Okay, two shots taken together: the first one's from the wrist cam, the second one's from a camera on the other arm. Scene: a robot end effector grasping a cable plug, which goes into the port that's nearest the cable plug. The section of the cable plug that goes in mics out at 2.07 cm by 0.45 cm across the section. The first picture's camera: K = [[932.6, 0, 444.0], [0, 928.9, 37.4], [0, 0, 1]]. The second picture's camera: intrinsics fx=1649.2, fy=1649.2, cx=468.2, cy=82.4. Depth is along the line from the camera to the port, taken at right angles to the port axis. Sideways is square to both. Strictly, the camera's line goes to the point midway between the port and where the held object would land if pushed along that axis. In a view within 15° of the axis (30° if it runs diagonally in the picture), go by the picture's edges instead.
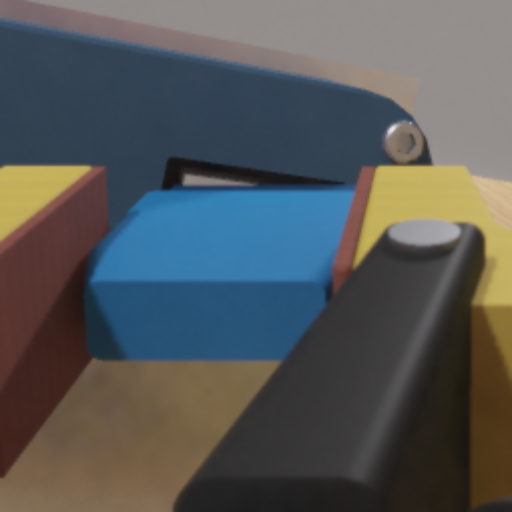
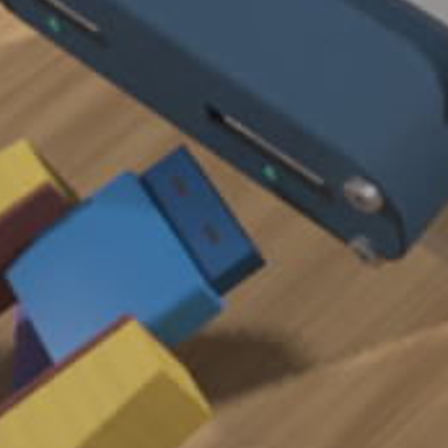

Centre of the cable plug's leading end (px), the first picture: [270, 203]
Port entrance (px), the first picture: [256, 191]
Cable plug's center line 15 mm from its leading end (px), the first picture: [240, 257]
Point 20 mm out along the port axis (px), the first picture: [289, 227]
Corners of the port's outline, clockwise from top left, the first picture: [168, 156], [347, 183], [339, 225], [158, 201]
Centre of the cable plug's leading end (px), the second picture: [224, 202]
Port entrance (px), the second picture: [269, 153]
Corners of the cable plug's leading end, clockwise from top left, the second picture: [182, 142], [195, 158], [268, 264], [255, 248]
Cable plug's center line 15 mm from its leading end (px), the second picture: [128, 272]
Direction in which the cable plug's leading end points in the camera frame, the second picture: [0.80, -0.59, 0.12]
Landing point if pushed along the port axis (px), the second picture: [269, 152]
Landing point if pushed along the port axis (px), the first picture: [257, 189]
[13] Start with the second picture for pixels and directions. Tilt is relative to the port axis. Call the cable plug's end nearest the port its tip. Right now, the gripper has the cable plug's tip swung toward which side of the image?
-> Right
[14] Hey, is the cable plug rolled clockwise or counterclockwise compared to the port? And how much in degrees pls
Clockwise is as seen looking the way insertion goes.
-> 13.3° counterclockwise
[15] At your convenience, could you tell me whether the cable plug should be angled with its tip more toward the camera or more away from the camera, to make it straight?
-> Away
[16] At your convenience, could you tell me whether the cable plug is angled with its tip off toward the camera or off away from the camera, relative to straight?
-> Toward
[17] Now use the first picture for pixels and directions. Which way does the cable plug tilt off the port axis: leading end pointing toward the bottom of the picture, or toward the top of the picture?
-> Up
